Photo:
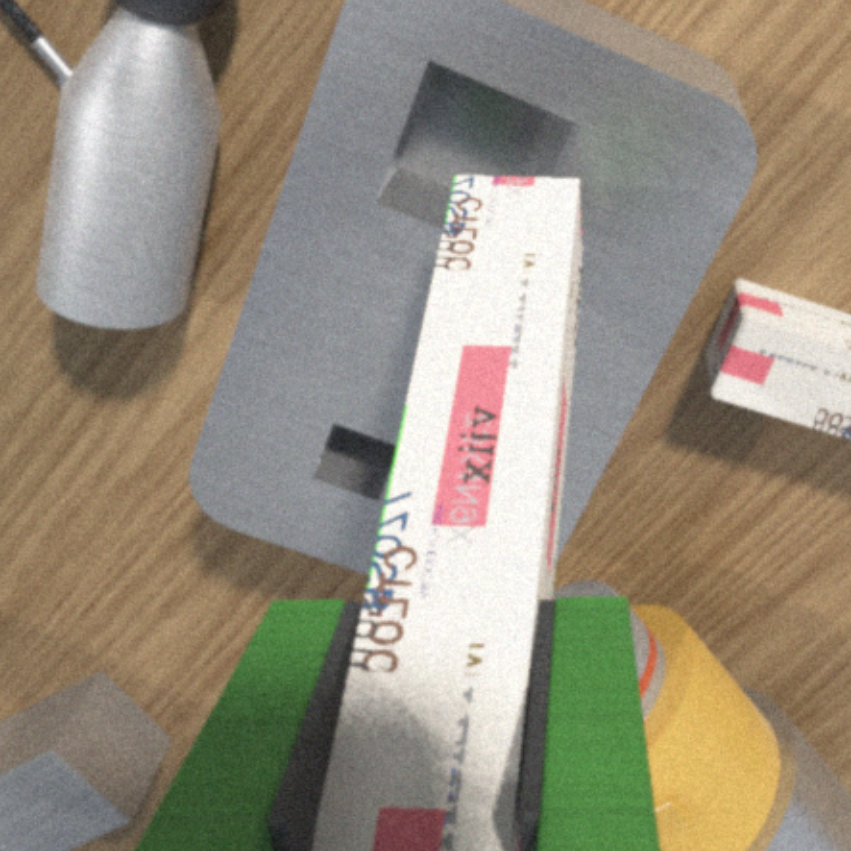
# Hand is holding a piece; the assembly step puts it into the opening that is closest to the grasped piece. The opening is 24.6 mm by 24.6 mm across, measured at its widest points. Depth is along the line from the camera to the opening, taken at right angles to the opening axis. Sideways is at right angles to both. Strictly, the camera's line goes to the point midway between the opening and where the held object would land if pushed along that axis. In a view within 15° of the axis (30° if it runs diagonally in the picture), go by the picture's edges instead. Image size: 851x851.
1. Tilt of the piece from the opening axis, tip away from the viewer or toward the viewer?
Toward
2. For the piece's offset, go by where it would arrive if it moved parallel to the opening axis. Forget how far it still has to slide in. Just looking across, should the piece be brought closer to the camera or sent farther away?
closer
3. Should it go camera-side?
Yes.
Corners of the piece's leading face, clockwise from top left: [461, 175], [574, 178], [578, 254], [474, 251]
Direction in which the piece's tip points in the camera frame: [0.03, -0.76, 0.65]
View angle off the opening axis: 19°
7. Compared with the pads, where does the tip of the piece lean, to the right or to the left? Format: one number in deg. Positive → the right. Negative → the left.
+3
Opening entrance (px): [477, 164]
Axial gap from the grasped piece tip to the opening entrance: 12.3 mm
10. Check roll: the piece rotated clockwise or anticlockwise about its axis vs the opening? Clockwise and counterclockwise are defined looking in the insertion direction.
Anticlockwise
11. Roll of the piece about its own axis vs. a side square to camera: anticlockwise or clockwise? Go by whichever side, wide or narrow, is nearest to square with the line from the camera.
Anticlockwise
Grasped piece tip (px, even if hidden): [522, 216]
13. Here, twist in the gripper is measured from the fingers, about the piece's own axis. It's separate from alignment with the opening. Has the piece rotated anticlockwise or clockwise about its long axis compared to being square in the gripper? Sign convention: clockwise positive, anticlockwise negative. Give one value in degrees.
-1
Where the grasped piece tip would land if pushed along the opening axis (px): [529, 189]
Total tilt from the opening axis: 26°
